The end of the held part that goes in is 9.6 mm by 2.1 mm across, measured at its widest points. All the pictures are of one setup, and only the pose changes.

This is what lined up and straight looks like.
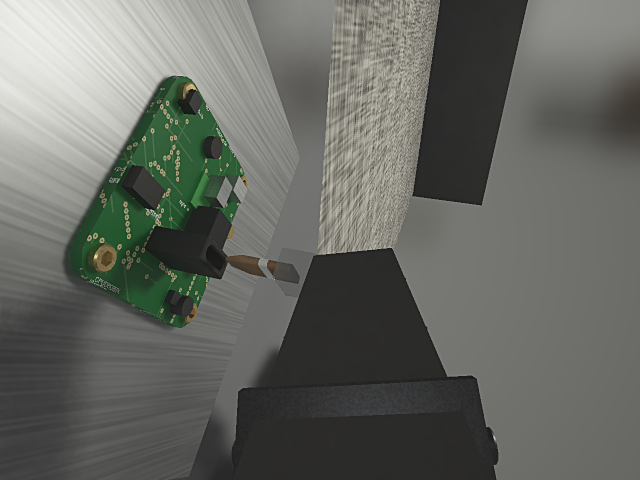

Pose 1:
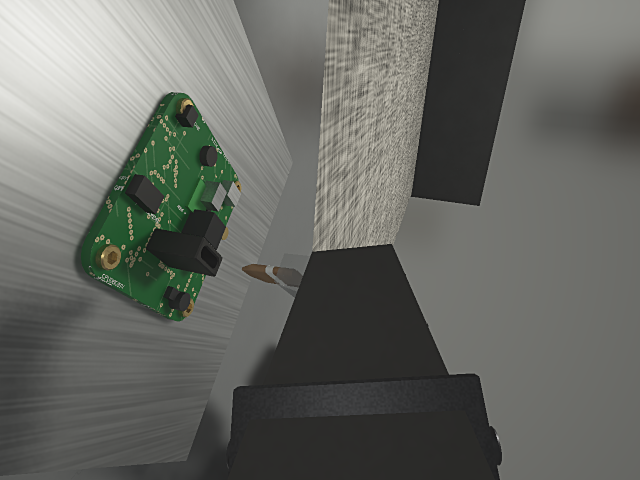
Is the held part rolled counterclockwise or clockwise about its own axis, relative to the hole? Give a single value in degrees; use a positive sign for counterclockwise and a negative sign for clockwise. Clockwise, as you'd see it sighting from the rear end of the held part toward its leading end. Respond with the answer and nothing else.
0.0
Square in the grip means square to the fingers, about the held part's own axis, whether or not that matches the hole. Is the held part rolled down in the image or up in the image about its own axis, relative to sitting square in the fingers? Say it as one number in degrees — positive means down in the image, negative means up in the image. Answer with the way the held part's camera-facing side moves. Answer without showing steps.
0.3
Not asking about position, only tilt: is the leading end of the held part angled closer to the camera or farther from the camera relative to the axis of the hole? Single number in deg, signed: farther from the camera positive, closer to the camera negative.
15.6
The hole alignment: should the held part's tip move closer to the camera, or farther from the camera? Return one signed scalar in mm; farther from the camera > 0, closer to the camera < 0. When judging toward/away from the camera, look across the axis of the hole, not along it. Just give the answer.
0.6
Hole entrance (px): (210,258)

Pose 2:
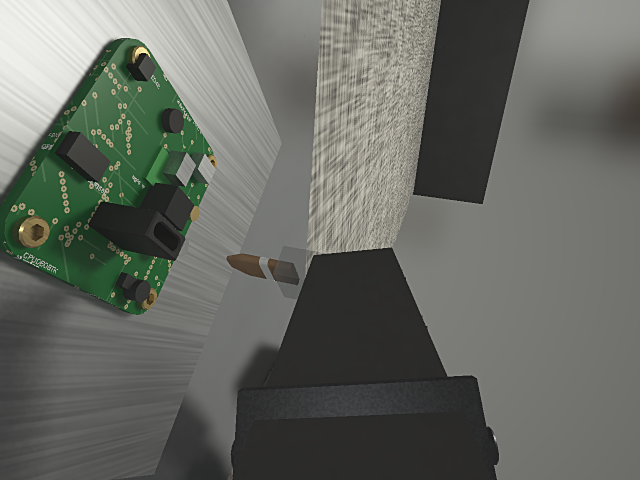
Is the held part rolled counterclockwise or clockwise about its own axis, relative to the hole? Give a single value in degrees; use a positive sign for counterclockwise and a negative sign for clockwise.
-6.1
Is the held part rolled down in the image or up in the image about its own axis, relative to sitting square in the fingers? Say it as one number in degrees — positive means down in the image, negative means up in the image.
-6.1
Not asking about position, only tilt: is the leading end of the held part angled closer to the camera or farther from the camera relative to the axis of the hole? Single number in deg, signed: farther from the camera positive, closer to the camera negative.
-0.3
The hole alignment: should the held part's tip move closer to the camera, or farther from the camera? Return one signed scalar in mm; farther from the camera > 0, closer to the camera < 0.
-11.5
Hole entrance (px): (167,237)

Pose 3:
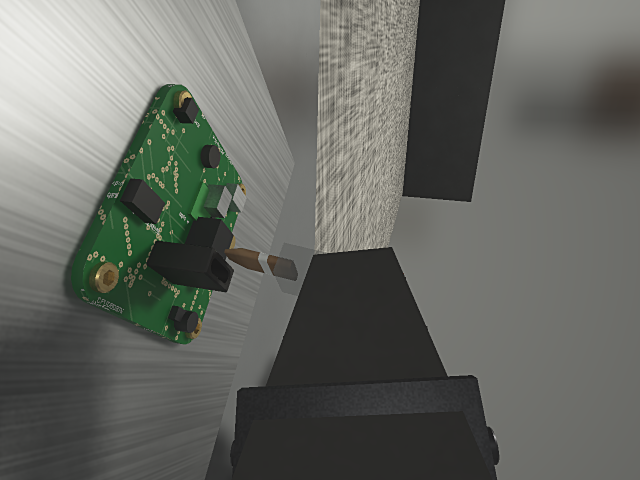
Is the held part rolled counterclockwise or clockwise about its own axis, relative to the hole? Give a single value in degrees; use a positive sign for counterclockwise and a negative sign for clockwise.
-2.8
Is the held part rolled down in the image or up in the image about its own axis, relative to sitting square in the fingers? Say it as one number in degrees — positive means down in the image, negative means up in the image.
-3.0
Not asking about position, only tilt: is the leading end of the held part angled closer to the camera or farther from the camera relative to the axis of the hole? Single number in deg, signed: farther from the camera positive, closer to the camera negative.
-2.1
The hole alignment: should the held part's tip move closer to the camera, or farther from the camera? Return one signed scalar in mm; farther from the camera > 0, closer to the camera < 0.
-0.9
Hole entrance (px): (221,271)

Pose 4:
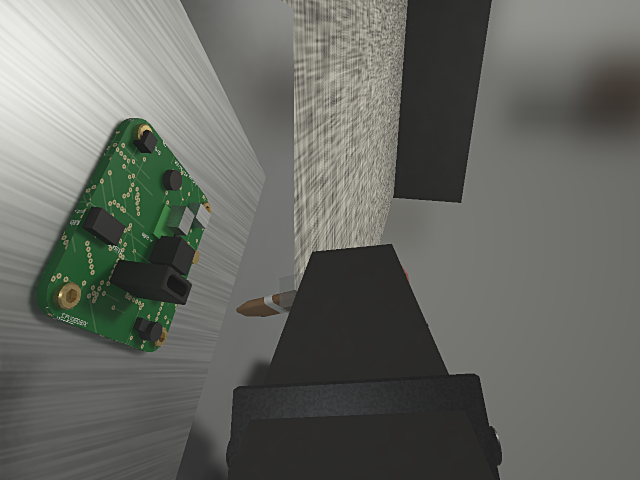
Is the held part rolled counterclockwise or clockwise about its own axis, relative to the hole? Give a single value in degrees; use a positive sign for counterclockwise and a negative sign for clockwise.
0.0
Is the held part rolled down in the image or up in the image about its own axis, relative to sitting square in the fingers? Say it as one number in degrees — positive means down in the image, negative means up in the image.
-2.0
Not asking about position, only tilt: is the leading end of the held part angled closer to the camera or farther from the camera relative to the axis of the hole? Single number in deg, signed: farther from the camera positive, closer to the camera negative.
11.2
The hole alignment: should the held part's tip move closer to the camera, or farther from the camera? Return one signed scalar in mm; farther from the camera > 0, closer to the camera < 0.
0.6
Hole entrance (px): (178,286)
